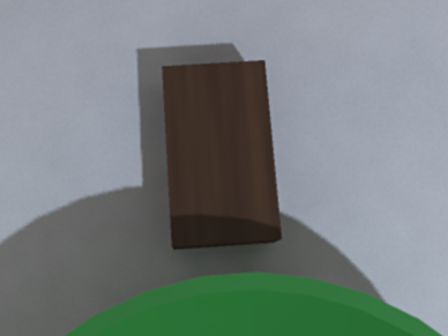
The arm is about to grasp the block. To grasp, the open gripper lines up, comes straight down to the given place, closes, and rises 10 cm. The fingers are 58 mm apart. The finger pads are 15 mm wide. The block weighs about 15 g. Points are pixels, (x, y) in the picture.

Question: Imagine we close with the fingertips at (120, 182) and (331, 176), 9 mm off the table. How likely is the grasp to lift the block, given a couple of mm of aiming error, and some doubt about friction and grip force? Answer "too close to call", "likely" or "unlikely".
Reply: likely
